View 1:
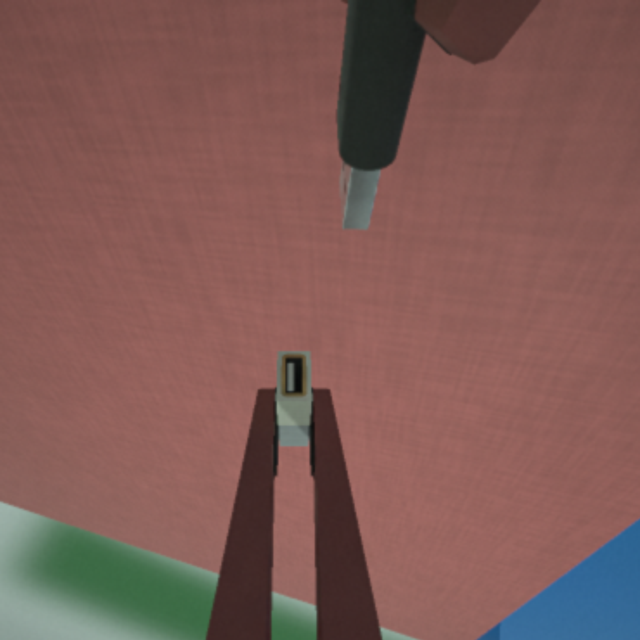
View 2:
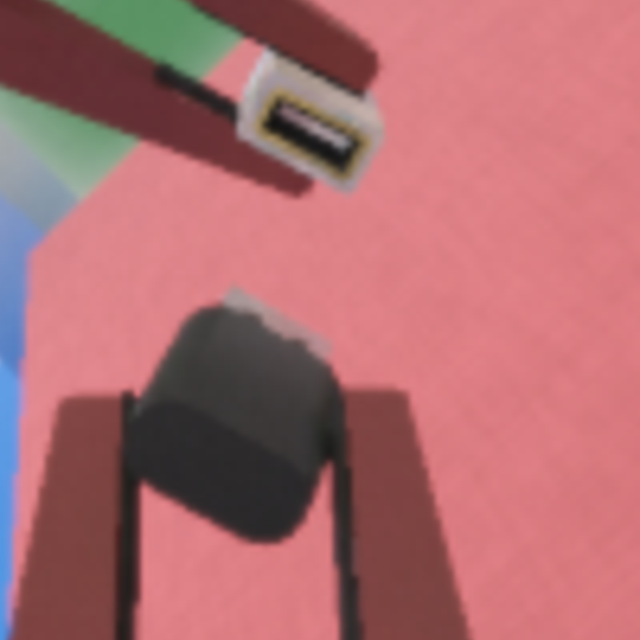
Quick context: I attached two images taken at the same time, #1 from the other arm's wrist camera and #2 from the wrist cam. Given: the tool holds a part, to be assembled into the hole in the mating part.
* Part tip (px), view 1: (353, 205)
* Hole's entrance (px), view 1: (294, 374)
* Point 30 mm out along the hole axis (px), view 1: (294, 290)
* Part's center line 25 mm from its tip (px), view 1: (382, 29)
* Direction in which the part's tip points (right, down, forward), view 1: [-0.02, 0.42, 0.91]
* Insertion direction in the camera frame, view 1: [0.00, 0.52, 0.86]
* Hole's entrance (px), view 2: (311, 134)
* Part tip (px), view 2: (272, 331)
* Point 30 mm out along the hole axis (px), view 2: (315, 193)
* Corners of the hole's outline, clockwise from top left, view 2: (278, 94), (362, 141), (344, 173), (260, 127)
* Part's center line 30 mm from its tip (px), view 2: (231, 435)
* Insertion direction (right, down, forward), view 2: [0.02, -0.39, 0.92]
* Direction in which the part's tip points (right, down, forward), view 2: [0.12, -0.36, 0.93]
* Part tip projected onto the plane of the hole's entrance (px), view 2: (275, 206)
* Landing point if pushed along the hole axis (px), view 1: (332, 373)
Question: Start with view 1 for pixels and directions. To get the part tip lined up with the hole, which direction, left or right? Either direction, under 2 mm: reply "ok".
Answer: Left
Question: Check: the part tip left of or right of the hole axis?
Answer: Right
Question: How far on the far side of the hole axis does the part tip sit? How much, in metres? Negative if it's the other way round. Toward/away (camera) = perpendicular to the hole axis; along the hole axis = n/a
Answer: 0.0012
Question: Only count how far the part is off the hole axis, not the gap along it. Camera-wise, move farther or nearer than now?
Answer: Nearer
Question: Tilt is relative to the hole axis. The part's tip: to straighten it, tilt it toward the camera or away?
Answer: Toward, by 6°.
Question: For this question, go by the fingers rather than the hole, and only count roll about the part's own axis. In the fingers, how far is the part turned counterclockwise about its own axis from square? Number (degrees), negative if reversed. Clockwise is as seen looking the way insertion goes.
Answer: -30
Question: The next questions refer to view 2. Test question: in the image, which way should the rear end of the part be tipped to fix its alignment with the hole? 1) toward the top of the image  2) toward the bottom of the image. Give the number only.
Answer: 2
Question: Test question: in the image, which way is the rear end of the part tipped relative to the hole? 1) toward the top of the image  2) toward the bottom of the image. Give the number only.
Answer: 1
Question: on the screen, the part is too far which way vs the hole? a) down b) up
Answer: a
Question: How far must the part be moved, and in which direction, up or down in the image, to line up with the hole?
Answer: 9.3 mm up
